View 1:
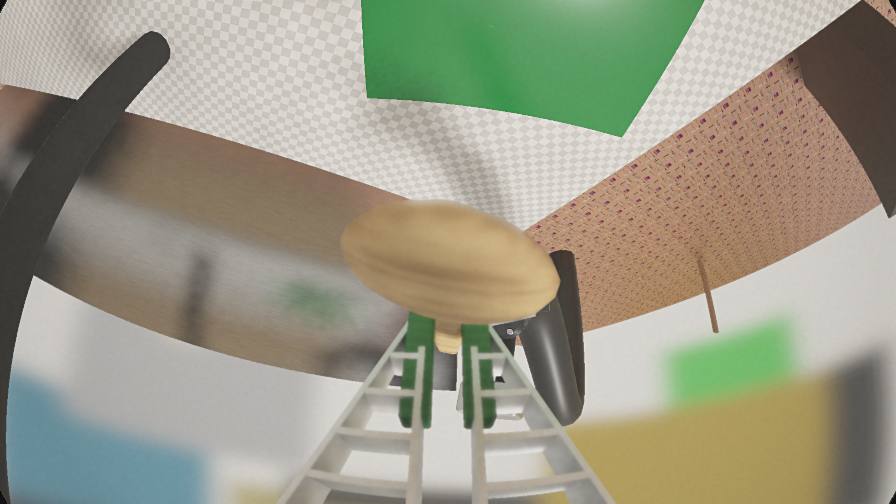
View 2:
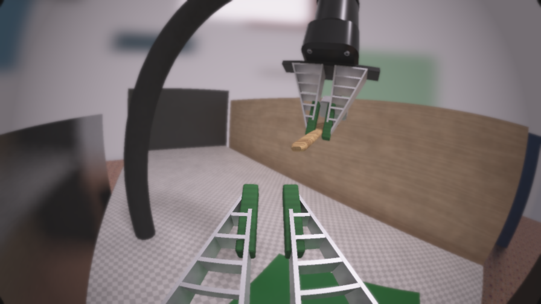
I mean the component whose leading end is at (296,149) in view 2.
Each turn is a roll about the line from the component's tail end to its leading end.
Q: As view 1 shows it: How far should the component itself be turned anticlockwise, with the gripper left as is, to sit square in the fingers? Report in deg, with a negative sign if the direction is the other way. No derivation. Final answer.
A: +11
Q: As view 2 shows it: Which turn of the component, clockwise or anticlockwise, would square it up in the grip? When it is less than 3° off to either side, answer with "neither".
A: clockwise
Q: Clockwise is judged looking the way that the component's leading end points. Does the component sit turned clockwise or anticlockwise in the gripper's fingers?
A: clockwise
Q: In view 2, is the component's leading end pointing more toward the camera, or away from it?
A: toward
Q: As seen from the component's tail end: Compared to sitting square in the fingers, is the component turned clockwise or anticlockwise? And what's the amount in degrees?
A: 11° clockwise
